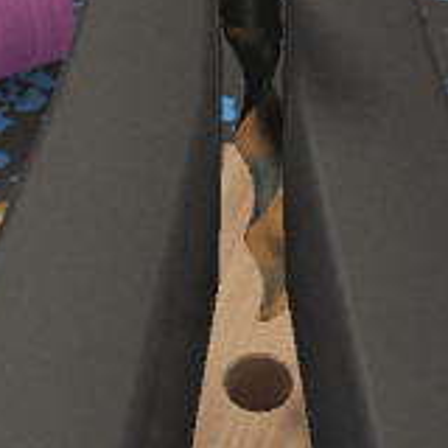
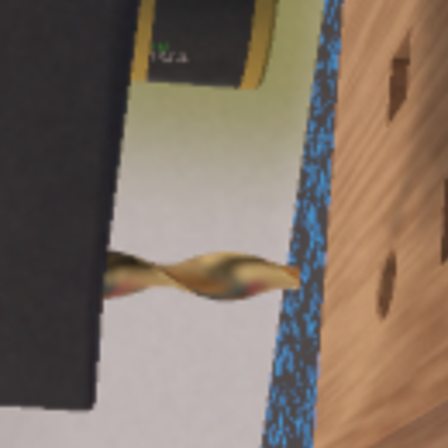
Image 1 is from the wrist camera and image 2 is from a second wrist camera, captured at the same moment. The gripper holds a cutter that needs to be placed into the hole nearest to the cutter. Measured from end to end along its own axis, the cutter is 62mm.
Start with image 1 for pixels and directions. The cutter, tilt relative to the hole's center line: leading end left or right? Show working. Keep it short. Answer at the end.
Leading end at (275, 306)
30 mm back along its center line: (254, 58)
If it were straight, that would be at (279, 61)
The difference has a component of 24.8 px left
At about 12.34 px/mm, that's 24.8 / 12.34 = 2.0 mm
Its back end leans asin(2.0 / 30) = 4° that way, so its leading end points right
Answer: right

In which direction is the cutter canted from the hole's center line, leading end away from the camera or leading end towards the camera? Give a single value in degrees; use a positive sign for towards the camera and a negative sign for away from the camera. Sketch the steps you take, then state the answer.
If it were straight, the cutter would be seen about 40° from end-on
It's seen about 41° from end-on
Its back end leans 41 - 40 = 1° away from the camera, so its leading end points towards the camera
Answer: 1

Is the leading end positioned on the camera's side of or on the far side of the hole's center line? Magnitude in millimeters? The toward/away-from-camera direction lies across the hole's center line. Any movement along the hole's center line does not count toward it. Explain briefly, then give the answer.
Image 1: leading end at (275, 306), hole at (259, 382)
Image 2: leading end at (295, 277), hole at (385, 283)
Let g be the gap along the axis, d the offset away from image 1's camera, and s the offset to the right in image 1
s ≈ 1.5 mm
In image 1 it looks 6.9 mm out along the axis: 0.61 g + 0.79 d - 0.01 s = 6.9
In image 2 it looks 8.6 mm out along the axis: 0.97 g + 0.19 d + 0.12 s = 8.6
Solving: g = 8.2 mm, d = 2.4 mm
Answer: 2.4 mm to the far side

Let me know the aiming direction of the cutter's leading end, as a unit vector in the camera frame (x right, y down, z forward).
[0.07, 0.78, 0.62]

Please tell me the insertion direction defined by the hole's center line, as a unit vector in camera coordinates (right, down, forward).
[0.00, 0.77, 0.63]

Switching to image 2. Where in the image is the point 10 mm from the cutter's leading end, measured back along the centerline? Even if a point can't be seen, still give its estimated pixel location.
(193, 276)

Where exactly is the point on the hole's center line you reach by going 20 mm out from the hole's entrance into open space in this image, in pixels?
(176, 266)

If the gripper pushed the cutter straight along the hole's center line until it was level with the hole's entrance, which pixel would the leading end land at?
(378, 284)

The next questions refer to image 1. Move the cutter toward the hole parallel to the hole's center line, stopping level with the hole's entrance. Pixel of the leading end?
(274, 361)
